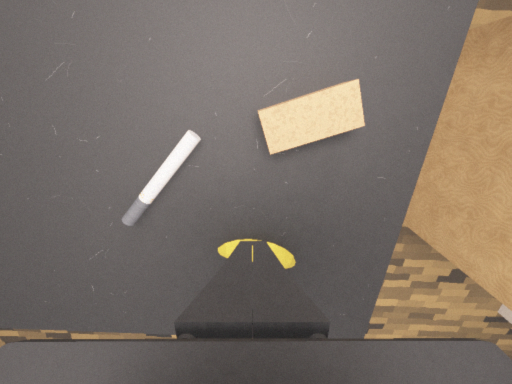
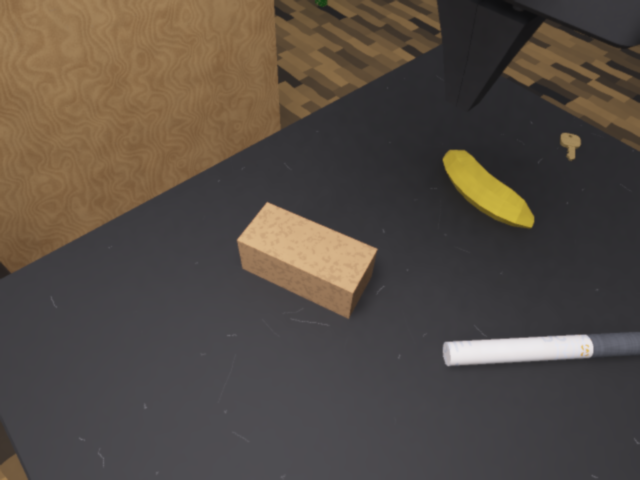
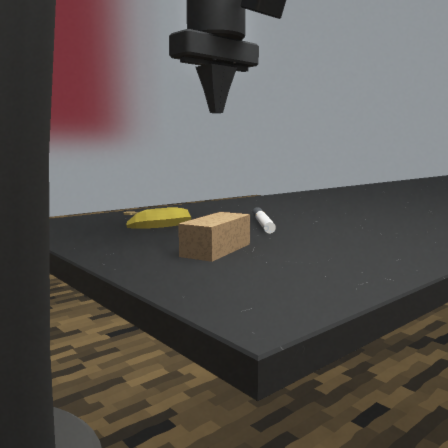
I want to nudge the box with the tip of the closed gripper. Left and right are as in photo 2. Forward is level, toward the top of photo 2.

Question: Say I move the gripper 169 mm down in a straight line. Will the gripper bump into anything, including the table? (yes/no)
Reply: yes
